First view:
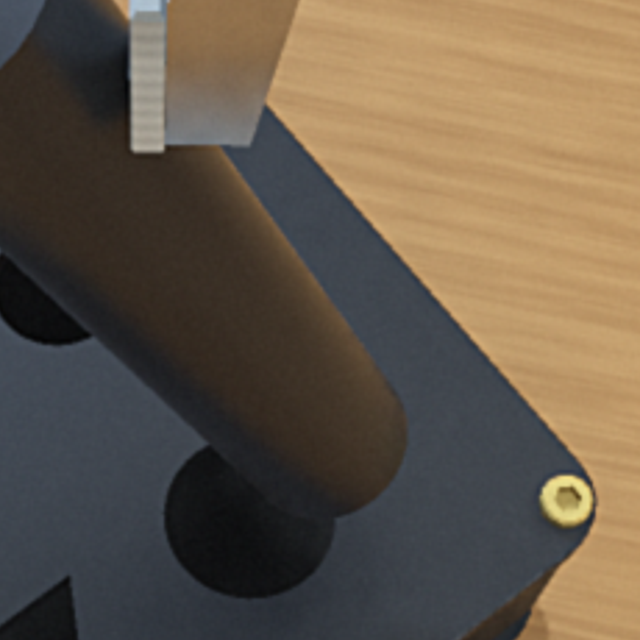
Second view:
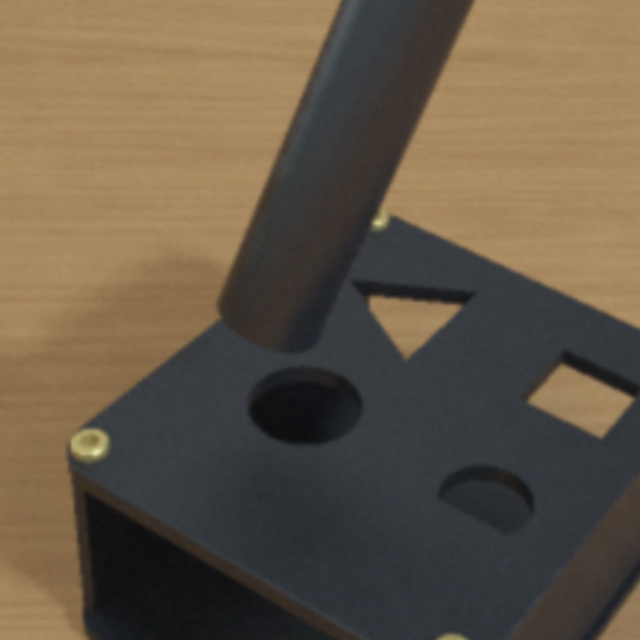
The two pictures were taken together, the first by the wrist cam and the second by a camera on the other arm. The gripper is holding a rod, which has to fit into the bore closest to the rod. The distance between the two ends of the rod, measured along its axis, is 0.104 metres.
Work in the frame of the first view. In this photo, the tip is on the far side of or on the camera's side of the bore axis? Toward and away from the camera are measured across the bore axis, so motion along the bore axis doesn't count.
Far side
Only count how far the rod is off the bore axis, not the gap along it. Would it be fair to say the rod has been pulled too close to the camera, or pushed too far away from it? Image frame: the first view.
pushed
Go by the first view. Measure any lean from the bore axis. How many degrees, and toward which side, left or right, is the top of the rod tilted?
19 degrees, left
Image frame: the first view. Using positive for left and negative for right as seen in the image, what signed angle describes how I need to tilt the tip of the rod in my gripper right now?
19°
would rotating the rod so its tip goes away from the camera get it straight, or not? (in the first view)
no
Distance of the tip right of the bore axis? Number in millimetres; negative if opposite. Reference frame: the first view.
+7
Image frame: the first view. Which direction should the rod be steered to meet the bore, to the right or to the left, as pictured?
It should be steered to the left.
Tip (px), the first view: (326, 438)
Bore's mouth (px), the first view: (249, 516)
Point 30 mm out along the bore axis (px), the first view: (261, 433)
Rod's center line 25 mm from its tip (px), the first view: (262, 367)
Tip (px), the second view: (269, 319)
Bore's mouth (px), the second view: (305, 404)
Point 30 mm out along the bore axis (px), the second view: (310, 283)
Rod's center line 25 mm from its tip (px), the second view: (318, 204)
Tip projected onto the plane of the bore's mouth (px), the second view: (267, 417)
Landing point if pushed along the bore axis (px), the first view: (310, 504)
